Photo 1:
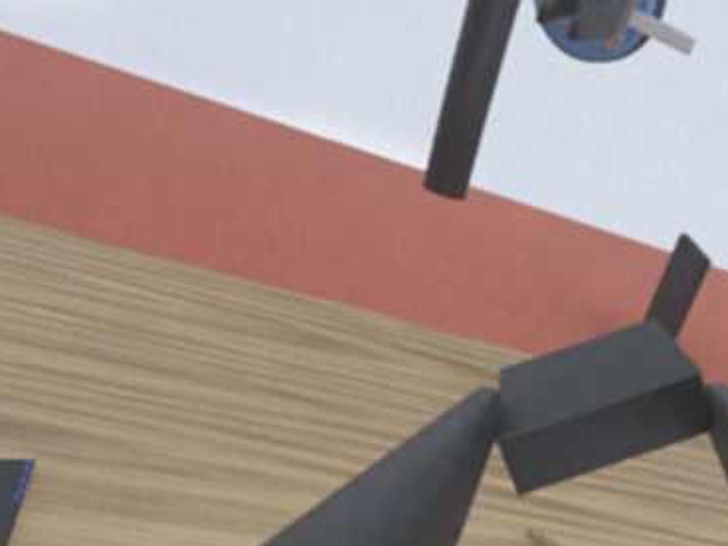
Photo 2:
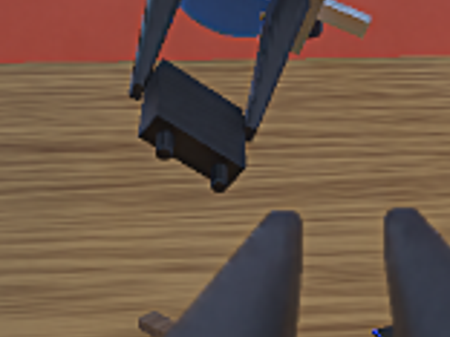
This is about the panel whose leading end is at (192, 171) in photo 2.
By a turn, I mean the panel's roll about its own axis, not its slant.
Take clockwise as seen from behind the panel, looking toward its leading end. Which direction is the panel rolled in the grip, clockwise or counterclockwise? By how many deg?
16 degrees counterclockwise
